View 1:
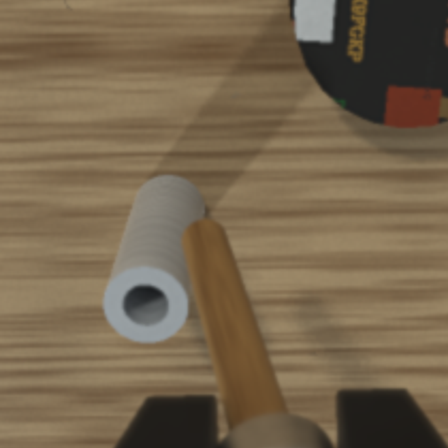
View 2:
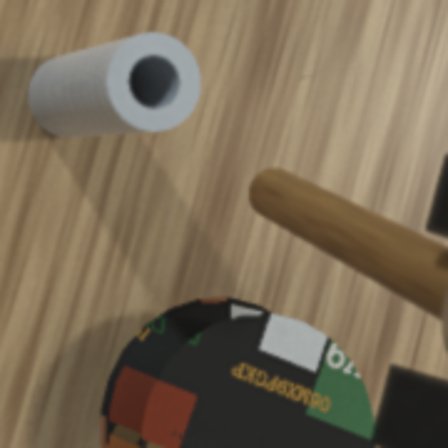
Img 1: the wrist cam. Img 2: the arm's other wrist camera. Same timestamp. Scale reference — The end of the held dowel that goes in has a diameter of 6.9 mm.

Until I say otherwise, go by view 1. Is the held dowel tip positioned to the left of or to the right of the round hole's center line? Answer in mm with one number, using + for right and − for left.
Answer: +6.9
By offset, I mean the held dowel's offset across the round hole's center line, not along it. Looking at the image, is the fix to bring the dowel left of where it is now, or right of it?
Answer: The fix is to bring it left.
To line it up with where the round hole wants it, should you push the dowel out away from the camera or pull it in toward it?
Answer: Push out
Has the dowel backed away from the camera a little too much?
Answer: No
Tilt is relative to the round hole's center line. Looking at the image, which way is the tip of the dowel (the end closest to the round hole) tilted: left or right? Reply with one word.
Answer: left
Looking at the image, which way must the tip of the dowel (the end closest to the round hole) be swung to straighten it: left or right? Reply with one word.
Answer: right
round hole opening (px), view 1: [145, 305]
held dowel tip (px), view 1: [204, 240]
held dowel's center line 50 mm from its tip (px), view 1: [260, 426]
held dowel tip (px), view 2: [273, 192]
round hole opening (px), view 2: [154, 81]
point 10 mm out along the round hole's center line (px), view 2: [181, 77]
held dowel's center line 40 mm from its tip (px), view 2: [416, 268]
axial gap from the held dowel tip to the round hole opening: 10.9 mm
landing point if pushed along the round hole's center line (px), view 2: [238, 191]
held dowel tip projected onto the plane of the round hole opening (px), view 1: [208, 211]
